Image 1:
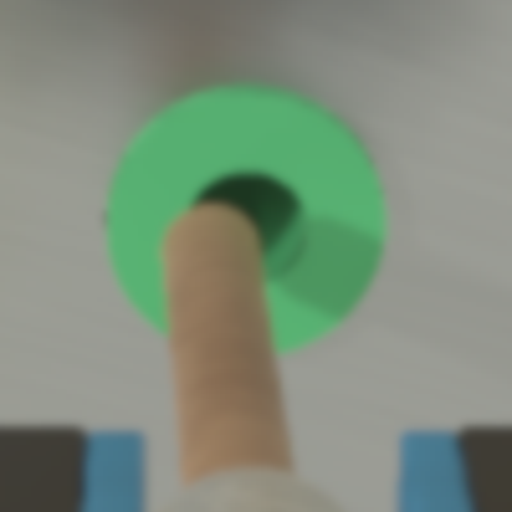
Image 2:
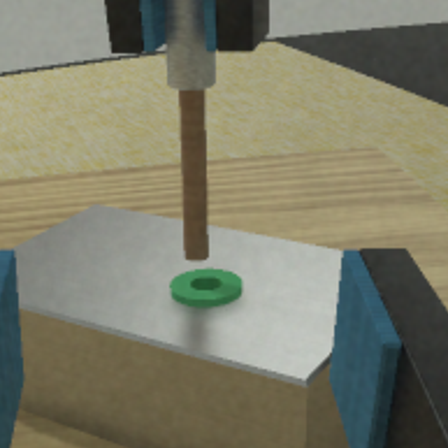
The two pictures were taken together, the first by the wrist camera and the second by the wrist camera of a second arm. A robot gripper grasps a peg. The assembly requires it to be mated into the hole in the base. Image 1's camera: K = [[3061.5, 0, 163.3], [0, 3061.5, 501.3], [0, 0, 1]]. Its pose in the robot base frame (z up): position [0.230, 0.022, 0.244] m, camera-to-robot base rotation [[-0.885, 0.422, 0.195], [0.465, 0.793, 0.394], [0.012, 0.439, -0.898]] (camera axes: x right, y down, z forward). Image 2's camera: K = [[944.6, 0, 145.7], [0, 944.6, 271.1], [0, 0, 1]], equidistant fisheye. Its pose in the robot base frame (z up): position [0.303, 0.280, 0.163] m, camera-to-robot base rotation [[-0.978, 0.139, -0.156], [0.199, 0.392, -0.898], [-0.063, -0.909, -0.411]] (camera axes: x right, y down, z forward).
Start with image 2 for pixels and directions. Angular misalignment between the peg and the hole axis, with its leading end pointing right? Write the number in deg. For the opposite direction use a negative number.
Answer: -1

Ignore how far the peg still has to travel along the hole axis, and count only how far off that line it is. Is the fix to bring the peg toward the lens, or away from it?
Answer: Toward the lens, 1.7 mm.
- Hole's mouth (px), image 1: [246, 229]
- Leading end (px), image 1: [210, 250]
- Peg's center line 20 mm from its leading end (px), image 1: [227, 386]
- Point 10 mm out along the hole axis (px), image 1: [252, 291]
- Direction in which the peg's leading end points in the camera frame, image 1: [-0.03, -0.44, 0.90]
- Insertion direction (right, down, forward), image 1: [-0.01, -0.44, 0.90]
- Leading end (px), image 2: [196, 256]
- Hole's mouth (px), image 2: [206, 283]
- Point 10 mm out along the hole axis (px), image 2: [204, 244]
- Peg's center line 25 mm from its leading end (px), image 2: [193, 154]
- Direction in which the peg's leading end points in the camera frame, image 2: [0.04, 0.91, 0.42]
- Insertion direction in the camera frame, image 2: [0.06, 0.91, 0.41]
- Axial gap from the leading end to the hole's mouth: 6.3 mm
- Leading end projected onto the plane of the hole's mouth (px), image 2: [197, 280]
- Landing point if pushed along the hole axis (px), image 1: [207, 212]

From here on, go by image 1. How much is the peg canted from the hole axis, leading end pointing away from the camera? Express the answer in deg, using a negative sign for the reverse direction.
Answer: 0
